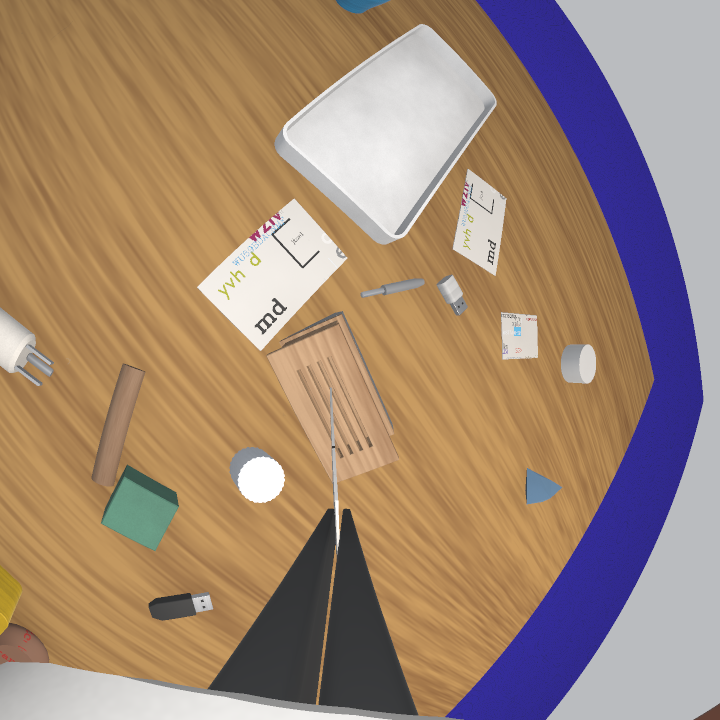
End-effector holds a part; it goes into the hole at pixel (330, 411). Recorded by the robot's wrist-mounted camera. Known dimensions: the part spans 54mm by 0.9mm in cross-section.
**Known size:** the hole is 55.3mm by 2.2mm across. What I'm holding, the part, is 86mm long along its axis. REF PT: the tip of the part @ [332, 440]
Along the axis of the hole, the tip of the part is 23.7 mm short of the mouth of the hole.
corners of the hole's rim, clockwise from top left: [306, 366], [310, 365], [353, 453], [349, 454]
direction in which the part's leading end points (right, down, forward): [-0.09, -0.27, 0.96]
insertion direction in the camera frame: [0.00, -0.25, 0.97]
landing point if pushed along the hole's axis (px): [335, 420]
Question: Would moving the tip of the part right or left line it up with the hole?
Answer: left
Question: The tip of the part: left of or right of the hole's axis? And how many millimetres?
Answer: right, 3.2 mm
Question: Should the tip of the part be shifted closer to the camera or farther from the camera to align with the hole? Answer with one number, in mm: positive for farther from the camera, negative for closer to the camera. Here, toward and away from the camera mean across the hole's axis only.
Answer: -4.6
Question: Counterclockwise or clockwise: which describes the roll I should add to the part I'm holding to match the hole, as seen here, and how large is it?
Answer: Counterclockwise, 23°.
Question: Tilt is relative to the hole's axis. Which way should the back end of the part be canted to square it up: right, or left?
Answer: It should be canted left.
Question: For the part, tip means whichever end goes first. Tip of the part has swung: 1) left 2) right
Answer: 1
